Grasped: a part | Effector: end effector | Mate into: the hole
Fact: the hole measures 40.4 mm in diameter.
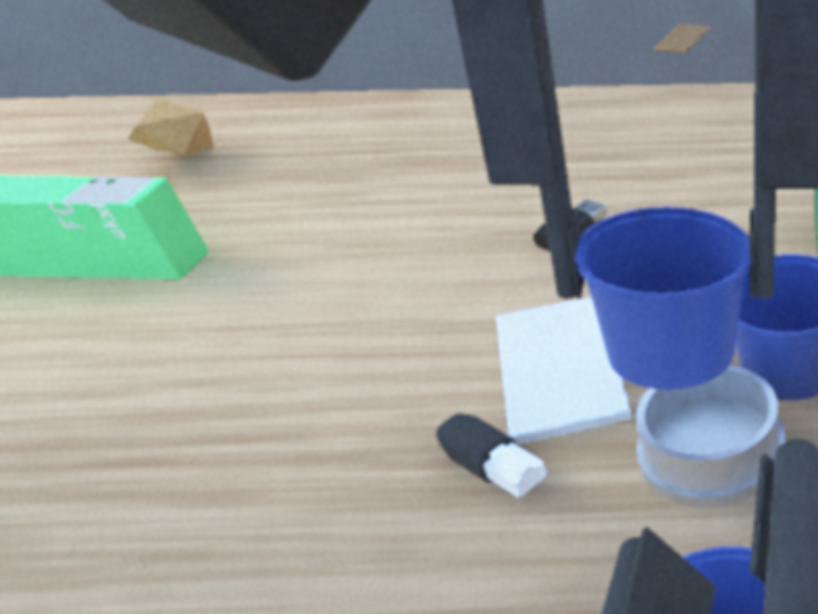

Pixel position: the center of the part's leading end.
[671, 350]
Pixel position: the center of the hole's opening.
[707, 409]
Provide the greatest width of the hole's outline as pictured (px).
125 px
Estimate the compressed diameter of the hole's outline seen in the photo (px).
84 px
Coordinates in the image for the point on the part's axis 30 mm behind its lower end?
[665, 262]
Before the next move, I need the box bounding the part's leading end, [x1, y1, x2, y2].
[607, 314, 734, 389]
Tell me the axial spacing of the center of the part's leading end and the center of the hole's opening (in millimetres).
28.3 mm
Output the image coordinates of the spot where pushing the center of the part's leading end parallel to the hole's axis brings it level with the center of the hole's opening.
[682, 418]
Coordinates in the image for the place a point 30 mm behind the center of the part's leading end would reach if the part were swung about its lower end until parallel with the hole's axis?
[657, 265]
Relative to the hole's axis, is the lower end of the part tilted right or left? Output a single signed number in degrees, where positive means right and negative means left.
-4
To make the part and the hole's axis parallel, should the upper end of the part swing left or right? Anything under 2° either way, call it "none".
Left
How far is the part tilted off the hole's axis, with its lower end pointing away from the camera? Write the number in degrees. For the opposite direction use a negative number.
-2
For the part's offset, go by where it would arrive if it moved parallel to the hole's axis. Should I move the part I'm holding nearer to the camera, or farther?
I should move it farther.
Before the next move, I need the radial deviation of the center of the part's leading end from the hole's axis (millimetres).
8.6 mm
